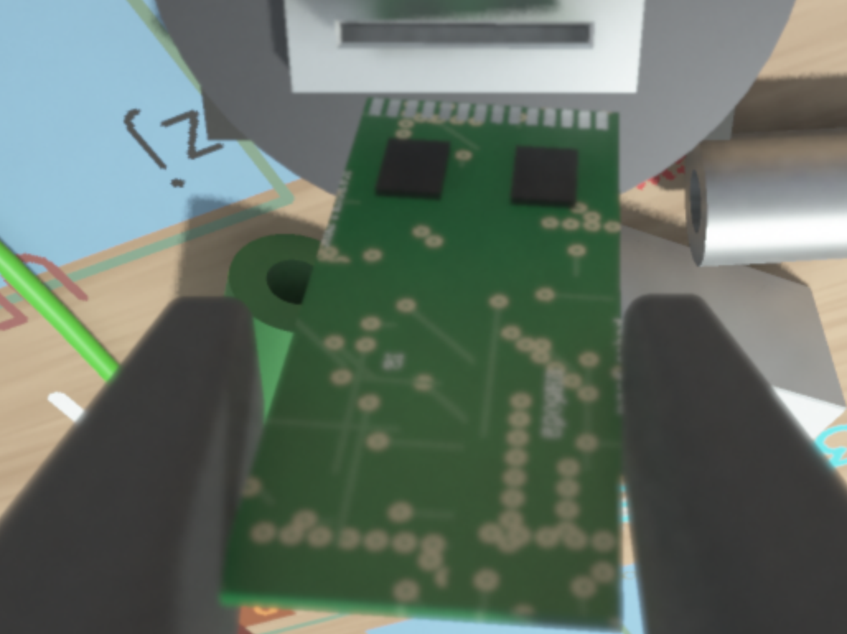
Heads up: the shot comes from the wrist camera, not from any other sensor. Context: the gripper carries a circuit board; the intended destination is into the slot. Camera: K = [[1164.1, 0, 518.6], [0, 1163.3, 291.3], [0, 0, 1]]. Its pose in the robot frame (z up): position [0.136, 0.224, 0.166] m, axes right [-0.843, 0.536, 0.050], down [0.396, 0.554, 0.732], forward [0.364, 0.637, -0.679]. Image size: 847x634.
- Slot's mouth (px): (465, 34)
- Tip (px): (492, 109)
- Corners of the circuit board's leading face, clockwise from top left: (367, 96), (619, 111), (618, 123), (368, 108)
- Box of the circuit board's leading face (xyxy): [367, 96, 619, 123]
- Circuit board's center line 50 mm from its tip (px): (446, 420)
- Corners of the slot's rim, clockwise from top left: (339, 24), (590, 25), (589, 45), (340, 44)
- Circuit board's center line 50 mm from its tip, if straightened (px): (517, 370)
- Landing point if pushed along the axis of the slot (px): (489, 75)

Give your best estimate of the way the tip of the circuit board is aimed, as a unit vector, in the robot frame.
[-0.03, 0.16, -0.99]

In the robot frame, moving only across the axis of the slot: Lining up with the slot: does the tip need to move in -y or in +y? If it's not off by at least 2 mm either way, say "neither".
-y

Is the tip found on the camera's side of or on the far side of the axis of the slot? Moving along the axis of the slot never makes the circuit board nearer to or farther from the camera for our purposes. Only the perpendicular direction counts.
Far side

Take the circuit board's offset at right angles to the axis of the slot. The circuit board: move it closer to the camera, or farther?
Closer

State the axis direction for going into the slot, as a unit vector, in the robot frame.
[0.13, 0.19, -0.97]

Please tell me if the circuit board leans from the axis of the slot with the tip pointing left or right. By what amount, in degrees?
Right, 7 degrees

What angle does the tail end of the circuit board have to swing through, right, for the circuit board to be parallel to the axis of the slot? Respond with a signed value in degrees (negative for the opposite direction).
7

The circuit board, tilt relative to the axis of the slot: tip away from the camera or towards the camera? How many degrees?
Towards, 6 degrees

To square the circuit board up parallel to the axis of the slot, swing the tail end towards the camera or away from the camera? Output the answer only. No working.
Towards

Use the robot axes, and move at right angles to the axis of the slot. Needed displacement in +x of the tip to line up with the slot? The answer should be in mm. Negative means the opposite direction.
0
